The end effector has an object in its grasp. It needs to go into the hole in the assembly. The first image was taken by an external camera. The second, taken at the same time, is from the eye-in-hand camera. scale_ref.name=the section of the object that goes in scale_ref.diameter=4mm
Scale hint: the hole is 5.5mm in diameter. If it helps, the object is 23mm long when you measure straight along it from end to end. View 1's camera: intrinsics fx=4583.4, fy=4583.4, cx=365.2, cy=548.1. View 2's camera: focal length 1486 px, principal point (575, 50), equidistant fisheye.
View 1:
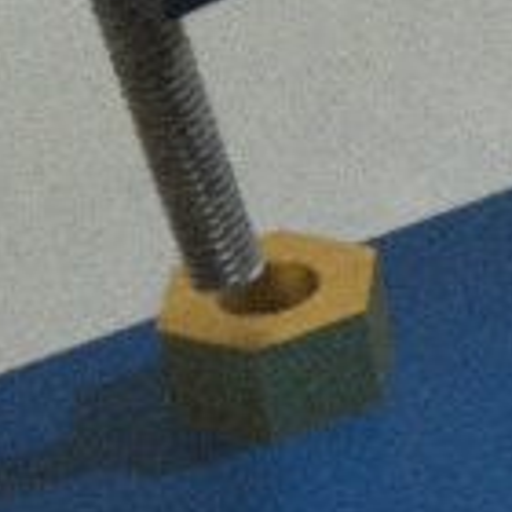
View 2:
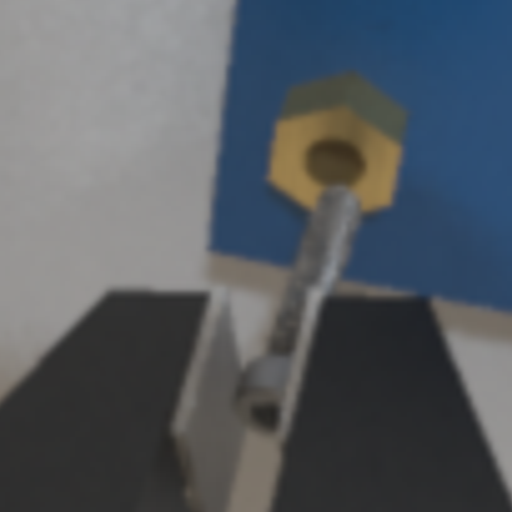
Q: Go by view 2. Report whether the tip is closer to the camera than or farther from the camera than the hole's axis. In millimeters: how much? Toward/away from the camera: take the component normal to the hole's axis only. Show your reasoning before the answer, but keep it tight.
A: View 2: tip at (340, 203), hole at (334, 164)
View 1: tip at (227, 274), hole at (266, 288)
Let g be the gap along the axis, d the offset away from view 2's camera, and s the offset to the right in view 2
s ≈ 1.3 mm
In view 2 it looks 3.0 mm out along the axis: 0.61 g + 0.79 d - 0.01 s = 3.0
In view 1 it looks 1.0 mm out along the axis: 0.88 g - 0.12 d - 0.47 s = 1.0
Solving: g = 2.1 mm, d = 2.2 mm
Answer: 2.2 mm farther
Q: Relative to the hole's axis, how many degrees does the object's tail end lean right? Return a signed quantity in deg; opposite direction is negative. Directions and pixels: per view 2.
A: -3
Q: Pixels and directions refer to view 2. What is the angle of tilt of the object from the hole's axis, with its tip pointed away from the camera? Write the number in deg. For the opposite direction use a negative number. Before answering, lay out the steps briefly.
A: If it were straight, the object would be seen about 39° from end-on
It's seen about 45° from end-on
Its tail end leans 45 - 39 = 6° farther from the camera, so its tip points closer to the camera
Answer: -6
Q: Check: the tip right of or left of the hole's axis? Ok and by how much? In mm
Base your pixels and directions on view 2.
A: 1.3 mm right
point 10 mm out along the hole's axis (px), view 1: (232, 111)
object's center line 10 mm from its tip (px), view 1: (166, 99)
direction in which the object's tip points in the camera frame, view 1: [0.28, 0.81, 0.51]
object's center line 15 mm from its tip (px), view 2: (297, 334)
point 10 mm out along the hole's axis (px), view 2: (314, 238)
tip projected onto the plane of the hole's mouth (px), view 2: (343, 187)
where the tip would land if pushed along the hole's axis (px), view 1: (234, 312)
